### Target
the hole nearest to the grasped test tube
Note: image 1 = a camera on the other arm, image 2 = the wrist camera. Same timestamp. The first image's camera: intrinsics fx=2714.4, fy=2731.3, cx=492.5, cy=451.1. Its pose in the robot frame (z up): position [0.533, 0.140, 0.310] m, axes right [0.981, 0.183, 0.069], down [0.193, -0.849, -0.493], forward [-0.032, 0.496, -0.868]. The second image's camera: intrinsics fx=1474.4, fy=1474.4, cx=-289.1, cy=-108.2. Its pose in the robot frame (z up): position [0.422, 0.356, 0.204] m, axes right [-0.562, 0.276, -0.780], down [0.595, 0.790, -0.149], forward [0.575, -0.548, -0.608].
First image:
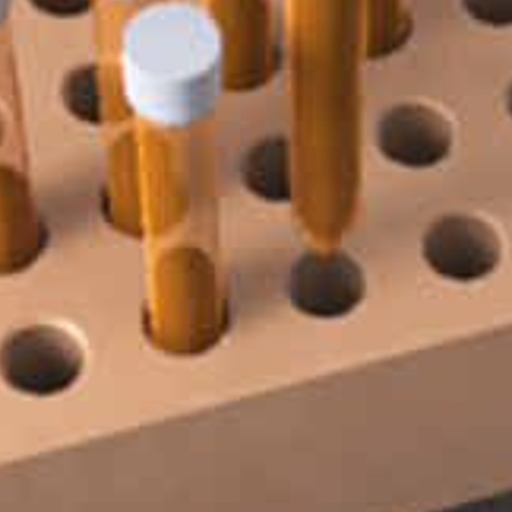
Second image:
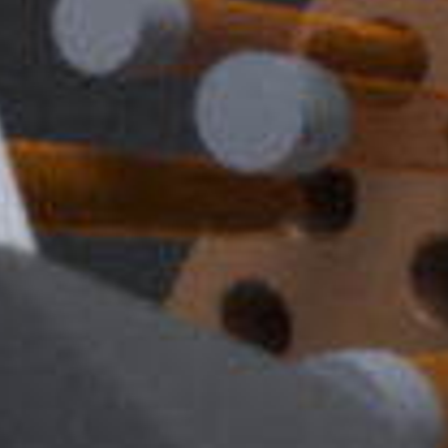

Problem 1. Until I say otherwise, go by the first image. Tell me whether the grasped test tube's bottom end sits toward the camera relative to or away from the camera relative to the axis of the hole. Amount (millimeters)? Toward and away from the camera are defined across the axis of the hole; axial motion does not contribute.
away, 1.1 mm

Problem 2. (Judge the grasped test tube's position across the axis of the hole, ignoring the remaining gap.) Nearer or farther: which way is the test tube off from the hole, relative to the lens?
Farther

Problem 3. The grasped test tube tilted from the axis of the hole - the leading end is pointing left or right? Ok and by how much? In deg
right, 1°
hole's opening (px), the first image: (326,281)
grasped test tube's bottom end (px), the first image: (326,247)
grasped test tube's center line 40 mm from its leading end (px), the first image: (325,27)
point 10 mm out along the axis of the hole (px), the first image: (327,232)
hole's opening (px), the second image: (315,196)
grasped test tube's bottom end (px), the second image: (297,202)
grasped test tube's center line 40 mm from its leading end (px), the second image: (76,190)
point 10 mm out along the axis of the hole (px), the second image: (267,194)
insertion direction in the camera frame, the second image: [0.78, 0.15, 0.61]
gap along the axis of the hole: 5.3 mm
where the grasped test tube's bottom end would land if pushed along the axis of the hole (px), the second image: (322,203)
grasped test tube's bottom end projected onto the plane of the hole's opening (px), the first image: (325,272)
